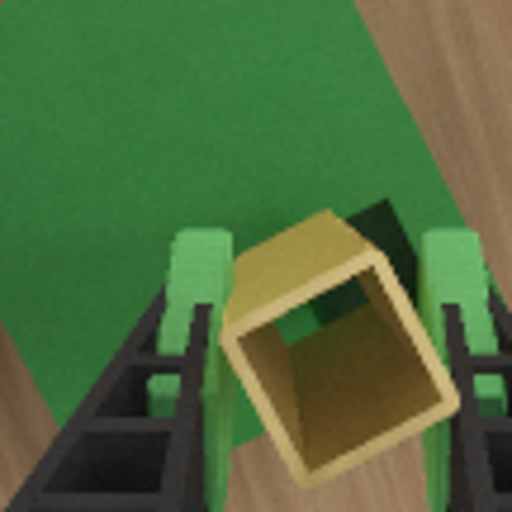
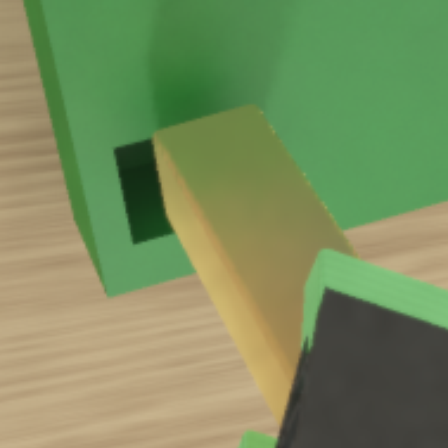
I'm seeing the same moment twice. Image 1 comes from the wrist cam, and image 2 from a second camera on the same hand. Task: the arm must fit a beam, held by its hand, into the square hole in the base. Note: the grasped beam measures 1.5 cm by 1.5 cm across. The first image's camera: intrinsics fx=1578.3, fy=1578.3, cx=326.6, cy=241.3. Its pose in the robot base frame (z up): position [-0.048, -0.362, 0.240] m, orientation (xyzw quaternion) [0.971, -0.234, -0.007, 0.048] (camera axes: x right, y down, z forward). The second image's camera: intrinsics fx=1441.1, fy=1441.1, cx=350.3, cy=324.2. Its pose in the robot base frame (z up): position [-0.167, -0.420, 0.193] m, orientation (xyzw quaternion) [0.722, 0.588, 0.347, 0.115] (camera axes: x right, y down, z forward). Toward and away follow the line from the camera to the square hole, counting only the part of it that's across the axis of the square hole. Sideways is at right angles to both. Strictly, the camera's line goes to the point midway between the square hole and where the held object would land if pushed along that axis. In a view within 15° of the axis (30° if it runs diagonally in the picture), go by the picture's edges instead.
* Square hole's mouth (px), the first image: (361, 277)
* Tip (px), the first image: (306, 282)
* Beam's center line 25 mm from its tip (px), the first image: (313, 300)
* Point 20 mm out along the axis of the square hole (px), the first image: (365, 296)
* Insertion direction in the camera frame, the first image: [-0.01, -0.10, 1.00]
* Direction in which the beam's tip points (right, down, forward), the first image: [-0.05, -0.06, 1.00]
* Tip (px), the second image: (212, 162)
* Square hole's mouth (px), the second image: (179, 182)
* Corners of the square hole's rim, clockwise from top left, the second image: (113, 148), (227, 118), (241, 214), (132, 245)
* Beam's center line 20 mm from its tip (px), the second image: (262, 246)
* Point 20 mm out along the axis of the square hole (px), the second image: (221, 258)
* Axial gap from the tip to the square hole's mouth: 7.3 mm
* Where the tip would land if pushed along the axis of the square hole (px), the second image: (196, 136)
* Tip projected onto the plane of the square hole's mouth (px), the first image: (306, 276)

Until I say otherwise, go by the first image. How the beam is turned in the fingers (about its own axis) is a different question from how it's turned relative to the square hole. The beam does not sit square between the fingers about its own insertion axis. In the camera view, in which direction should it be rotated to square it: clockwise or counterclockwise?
Clockwise

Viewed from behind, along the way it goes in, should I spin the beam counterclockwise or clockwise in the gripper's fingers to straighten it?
clockwise

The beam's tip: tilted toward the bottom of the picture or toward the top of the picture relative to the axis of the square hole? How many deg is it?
2° down

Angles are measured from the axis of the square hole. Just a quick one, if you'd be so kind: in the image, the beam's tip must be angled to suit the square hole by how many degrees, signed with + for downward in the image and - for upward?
-2°

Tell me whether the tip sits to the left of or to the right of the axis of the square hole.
Left

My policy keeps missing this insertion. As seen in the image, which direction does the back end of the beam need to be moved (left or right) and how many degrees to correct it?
Left, 2 degrees
